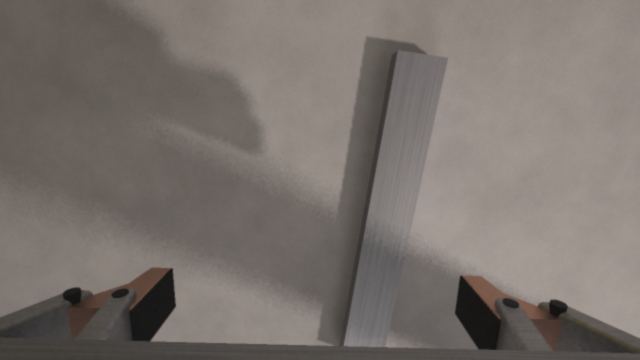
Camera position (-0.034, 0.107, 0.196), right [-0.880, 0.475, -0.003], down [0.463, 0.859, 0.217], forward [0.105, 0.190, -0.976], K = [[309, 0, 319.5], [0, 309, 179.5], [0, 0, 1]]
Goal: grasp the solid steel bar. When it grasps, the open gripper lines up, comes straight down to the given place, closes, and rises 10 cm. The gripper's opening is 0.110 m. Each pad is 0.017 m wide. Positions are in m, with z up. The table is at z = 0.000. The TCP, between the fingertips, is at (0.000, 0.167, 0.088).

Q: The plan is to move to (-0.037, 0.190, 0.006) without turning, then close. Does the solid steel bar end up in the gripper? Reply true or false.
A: true

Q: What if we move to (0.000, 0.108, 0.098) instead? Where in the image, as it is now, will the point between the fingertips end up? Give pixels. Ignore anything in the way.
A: (228, 164)

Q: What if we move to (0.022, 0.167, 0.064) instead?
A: (275, 281)
